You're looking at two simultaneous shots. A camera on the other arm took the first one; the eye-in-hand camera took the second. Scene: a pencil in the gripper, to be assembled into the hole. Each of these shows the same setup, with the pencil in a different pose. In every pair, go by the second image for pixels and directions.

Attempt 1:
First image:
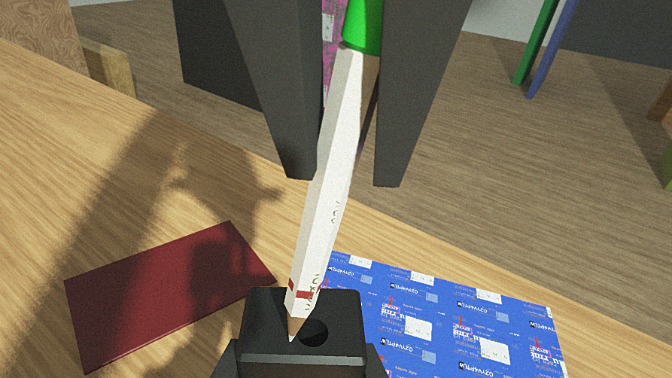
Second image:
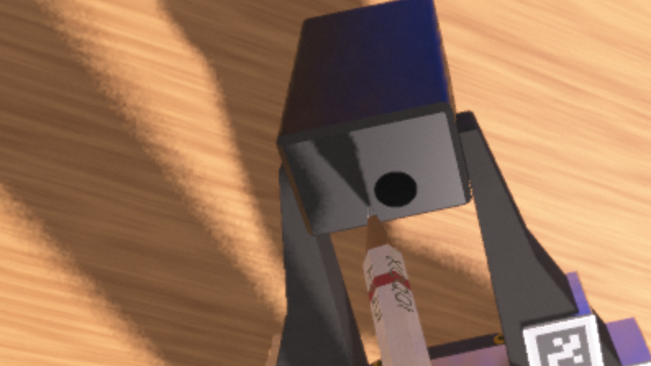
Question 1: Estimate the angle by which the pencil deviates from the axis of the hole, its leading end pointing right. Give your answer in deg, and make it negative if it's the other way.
-8.3
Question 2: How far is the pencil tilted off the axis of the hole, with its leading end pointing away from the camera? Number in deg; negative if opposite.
-1.4
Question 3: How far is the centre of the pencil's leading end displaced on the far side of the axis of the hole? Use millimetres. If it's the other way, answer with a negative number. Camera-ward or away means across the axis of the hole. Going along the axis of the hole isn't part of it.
4.2
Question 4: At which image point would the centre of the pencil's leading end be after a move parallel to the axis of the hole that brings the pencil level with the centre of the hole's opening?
(370,206)
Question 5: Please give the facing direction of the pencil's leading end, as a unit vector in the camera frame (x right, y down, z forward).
[-0.25, -0.49, 0.83]

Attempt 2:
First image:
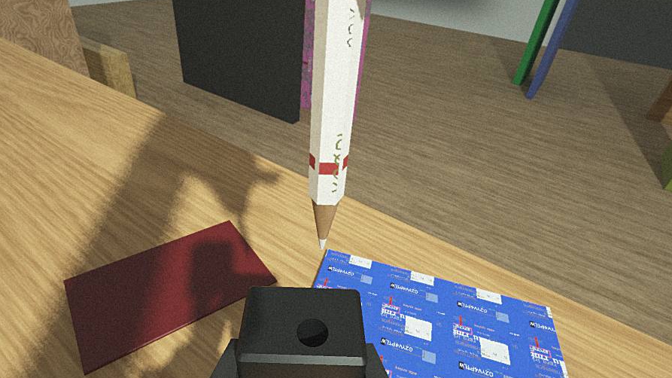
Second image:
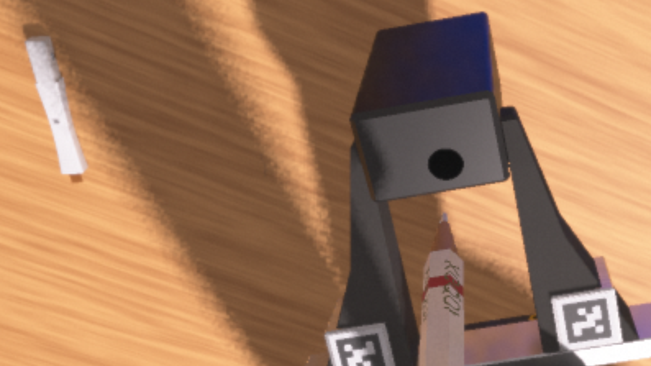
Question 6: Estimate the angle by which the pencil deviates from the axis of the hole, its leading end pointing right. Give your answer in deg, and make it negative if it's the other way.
-0.8
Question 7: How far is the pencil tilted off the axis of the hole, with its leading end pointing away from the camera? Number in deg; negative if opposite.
-2.8
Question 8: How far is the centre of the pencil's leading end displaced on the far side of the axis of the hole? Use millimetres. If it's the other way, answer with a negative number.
-3.9
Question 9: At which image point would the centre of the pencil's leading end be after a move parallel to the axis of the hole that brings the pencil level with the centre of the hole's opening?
(447,150)
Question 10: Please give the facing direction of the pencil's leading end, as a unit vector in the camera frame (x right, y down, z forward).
[-0.02, -0.46, 0.89]
